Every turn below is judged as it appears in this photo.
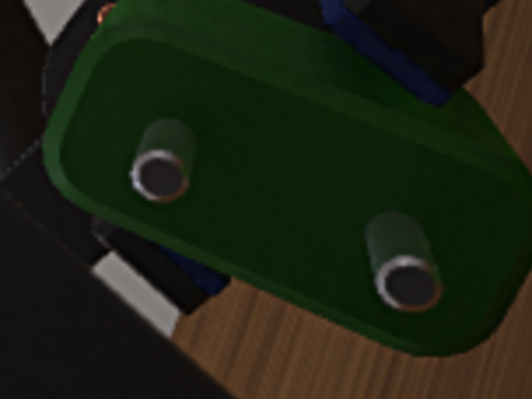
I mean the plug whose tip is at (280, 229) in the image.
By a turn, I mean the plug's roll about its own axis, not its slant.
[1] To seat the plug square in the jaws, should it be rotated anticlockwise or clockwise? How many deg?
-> Clockwise, 20.0°
